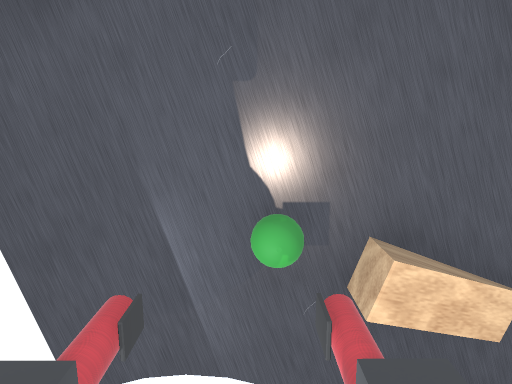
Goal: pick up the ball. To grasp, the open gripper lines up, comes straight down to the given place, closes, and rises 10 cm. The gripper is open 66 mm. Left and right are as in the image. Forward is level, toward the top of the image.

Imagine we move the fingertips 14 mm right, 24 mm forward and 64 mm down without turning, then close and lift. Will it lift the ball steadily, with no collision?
No

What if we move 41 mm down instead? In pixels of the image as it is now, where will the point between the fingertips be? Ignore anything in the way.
(235, 267)

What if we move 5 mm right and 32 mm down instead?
(245, 275)

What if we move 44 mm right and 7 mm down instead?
(339, 301)

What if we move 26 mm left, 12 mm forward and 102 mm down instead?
(201, 214)

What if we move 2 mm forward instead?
(229, 304)

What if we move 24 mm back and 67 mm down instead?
(238, 288)

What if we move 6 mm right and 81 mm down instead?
(248, 241)
